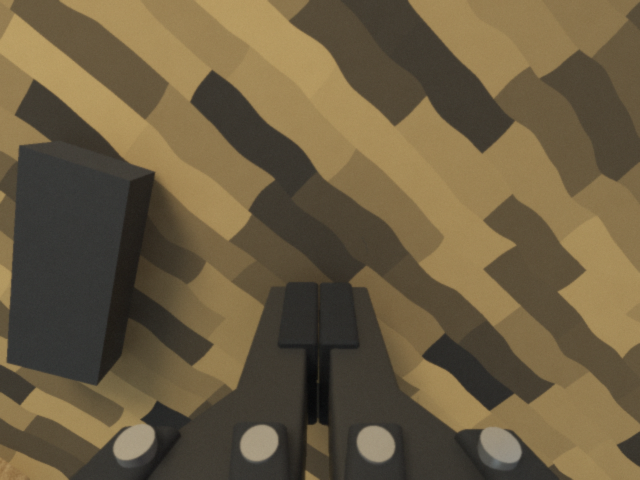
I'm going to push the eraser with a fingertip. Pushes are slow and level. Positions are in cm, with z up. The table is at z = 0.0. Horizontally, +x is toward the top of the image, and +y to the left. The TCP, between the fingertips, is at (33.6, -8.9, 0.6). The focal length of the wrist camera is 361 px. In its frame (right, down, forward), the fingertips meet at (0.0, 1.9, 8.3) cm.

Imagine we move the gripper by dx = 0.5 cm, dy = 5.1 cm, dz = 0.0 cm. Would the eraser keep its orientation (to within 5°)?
No

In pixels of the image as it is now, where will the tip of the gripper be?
(91, 303)

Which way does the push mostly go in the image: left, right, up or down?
left

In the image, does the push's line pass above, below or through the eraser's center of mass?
Below it
